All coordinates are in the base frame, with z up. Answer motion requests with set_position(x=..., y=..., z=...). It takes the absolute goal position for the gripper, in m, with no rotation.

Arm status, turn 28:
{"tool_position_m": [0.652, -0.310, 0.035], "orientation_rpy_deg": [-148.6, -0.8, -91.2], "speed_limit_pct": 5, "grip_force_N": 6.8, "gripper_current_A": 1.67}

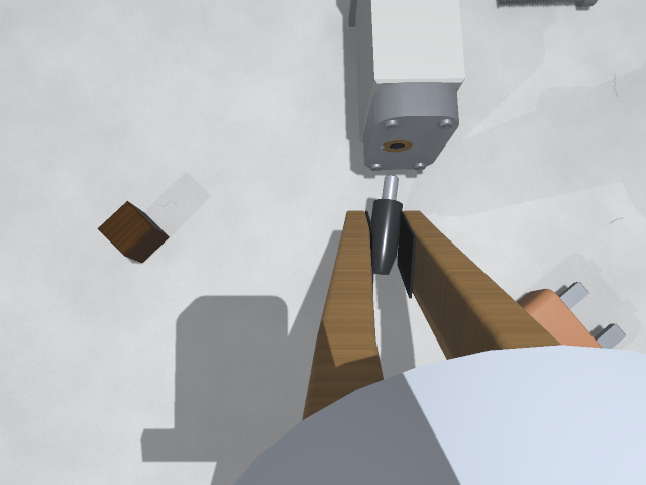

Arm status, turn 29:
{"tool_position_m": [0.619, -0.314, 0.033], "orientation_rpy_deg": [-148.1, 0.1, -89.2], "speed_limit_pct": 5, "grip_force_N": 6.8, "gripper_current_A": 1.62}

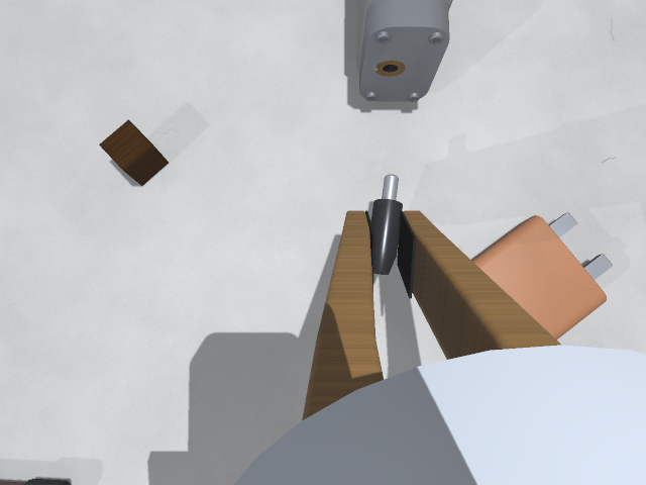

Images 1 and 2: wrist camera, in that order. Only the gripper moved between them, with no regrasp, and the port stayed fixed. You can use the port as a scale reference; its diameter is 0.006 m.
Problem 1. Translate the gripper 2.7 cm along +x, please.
set_position(x=0.646, y=-0.314, z=0.033)
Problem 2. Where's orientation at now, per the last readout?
[-148.1, 0.1, -89.2]
